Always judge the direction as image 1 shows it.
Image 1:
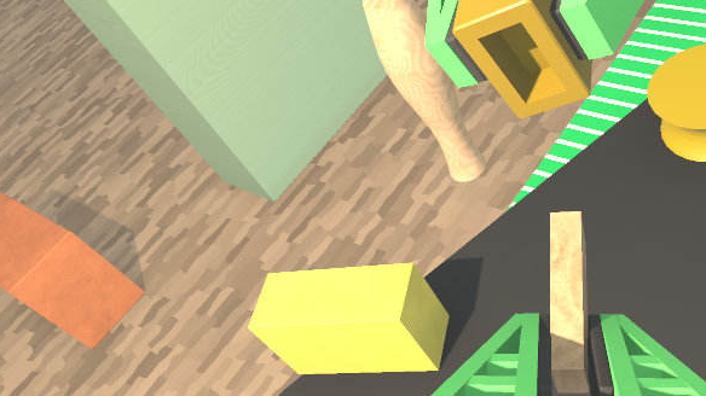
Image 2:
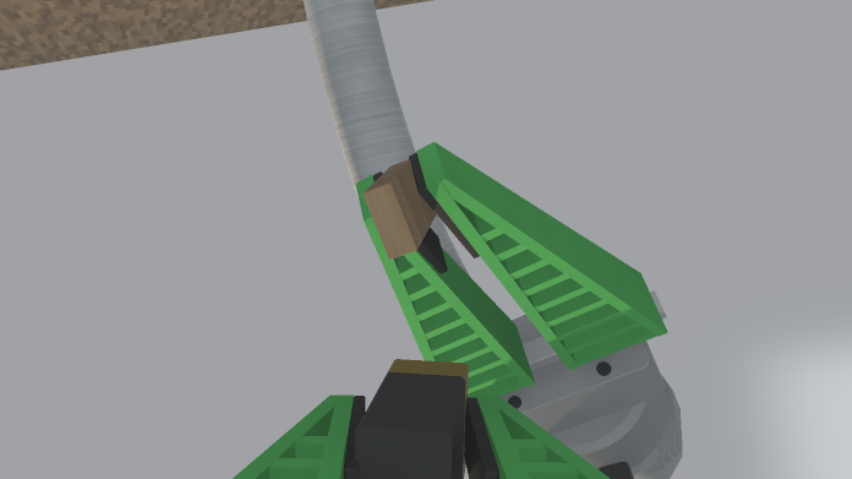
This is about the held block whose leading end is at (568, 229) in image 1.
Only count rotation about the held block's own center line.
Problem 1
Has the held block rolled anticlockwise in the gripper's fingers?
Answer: Yes

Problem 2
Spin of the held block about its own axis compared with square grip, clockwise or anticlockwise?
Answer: Anticlockwise
